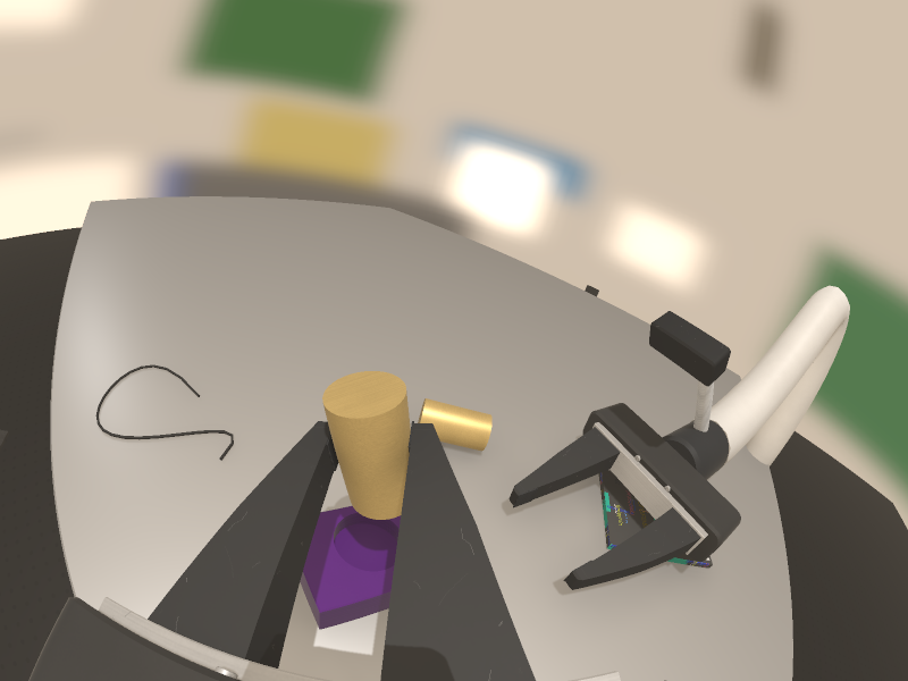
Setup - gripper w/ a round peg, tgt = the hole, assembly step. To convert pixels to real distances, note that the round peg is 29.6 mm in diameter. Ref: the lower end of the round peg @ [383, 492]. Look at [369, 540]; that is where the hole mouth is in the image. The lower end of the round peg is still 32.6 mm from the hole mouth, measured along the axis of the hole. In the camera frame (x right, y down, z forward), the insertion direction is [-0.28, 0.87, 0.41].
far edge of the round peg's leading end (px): [389, 469]
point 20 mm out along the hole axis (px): [375, 517]
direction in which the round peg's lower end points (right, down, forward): [0.01, 0.90, 0.43]
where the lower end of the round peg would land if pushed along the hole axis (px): [373, 532]
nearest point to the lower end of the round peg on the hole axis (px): [379, 501]

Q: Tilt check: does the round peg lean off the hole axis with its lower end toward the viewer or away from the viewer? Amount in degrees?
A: away, 1.2°

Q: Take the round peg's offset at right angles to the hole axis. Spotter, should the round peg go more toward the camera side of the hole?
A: Yes

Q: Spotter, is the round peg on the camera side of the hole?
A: No

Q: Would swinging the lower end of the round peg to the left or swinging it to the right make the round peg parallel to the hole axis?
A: left

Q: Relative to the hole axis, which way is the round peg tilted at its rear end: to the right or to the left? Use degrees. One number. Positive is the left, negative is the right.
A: 17.2
